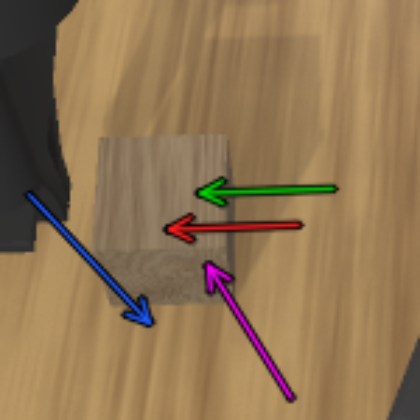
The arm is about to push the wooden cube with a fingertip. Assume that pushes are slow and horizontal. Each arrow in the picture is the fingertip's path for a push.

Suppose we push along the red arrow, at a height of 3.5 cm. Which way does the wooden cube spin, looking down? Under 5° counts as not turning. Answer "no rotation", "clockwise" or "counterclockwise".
clockwise

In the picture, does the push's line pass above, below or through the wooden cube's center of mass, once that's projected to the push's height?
Below it

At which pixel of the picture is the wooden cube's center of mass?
[168, 221]

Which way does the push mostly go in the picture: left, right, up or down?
left

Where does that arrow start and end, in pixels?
From [299, 225] to [169, 229]
